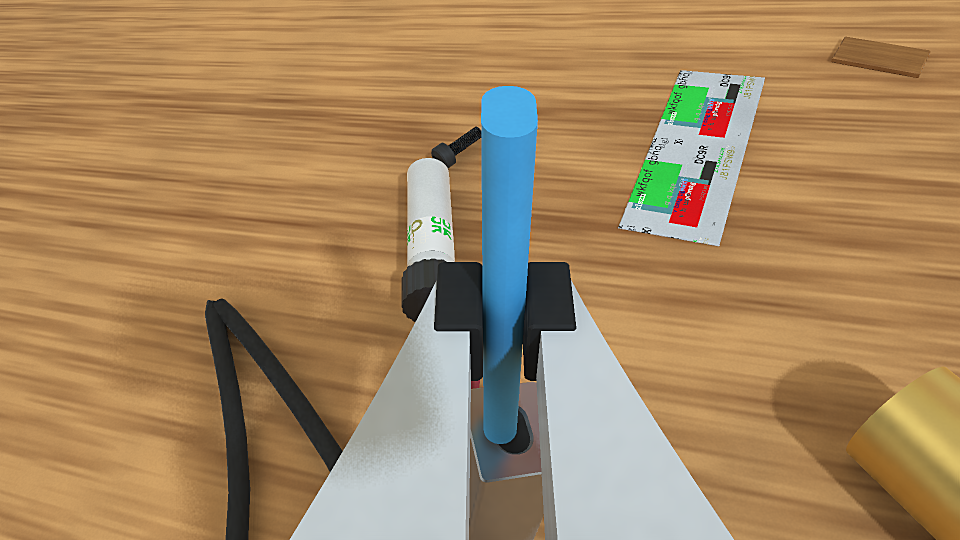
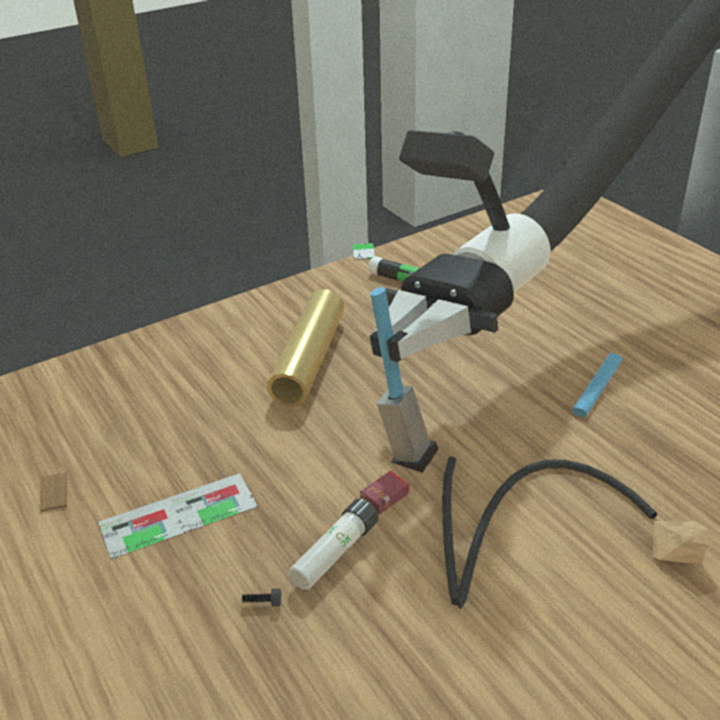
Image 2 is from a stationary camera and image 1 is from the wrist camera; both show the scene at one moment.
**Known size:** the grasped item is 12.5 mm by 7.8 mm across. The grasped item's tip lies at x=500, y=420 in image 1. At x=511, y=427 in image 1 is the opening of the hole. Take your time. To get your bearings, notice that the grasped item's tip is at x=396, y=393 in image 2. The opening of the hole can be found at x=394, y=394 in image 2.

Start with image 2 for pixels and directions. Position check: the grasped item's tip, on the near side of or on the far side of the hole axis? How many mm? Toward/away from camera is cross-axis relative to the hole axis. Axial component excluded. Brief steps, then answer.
Image 2: leading end at x=396, y=393, hole at x=394, y=394
Image 1: leading end at x=500, y=420, hole at x=511, y=427
Let g be the gap along the axis, d the offset away from image 2's camera, and s the offset to the right in image 2
s ≈ 1.6 mm
In image 2 it looks 0.5 mm out along the axis: 0.87 g + 0.49 d = 0.5
In image 1 it looks -3.1 mm across the axis (right is positive): 0.9 d - 0.43 s = -3.1
Solving: g = 2.1 mm, d = -2.7 mm
Final answer: near side, 2.7 mm
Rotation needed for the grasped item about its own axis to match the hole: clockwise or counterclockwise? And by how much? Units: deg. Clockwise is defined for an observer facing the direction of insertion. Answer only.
counterclockwise, 13°
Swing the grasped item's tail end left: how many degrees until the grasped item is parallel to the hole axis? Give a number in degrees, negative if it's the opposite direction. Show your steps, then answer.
Leading end at x=396, y=393
50 mm back along its center line: x=385, y=336
If it were straight, that would be at x=377, y=335
The difference has a component of 7.7 px right
At about 1.39 px/mm, that's 7.7 / 1.39 = 5.5 mm
Its tail end leans asin(5.5 / 50) = 6° that way, so its leading end points left
Final answer: 6
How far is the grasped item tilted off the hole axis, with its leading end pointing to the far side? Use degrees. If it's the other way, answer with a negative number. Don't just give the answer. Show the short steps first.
If it were straight, the grasped item would be seen about 60° from end-on
It's seen about 57° from end-on
Its tail end leans 60 - 57 = 3° to the near side, so its leading end points to the far side
Final answer: 3
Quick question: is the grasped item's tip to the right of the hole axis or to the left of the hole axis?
right
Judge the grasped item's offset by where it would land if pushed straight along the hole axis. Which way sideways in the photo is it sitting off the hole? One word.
right
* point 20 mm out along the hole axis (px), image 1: x=525, y=379
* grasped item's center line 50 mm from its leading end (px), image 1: x=504, y=281
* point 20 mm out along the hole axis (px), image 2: x=387, y=372
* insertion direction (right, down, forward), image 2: [0.29, 0.84, 0.45]
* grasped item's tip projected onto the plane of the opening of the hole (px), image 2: x=397, y=395
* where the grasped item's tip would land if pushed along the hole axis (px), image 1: x=498, y=424
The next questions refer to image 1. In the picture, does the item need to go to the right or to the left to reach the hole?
It needs to go to the right.
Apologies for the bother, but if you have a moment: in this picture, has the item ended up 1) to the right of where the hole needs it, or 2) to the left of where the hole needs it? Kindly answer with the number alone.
2
